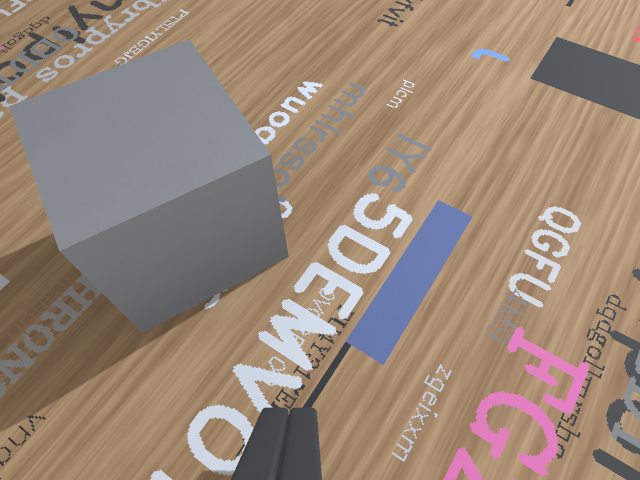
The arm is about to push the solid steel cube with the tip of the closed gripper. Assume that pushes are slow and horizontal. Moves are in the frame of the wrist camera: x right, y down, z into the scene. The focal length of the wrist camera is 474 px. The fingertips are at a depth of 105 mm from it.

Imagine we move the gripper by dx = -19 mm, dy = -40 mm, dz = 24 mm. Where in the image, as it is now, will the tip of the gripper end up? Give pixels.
(226, 247)

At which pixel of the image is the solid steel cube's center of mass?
(165, 190)

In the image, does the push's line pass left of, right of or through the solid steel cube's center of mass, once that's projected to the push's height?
Right of it

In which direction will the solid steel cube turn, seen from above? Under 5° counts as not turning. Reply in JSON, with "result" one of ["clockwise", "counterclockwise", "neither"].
{"result": "counterclockwise"}
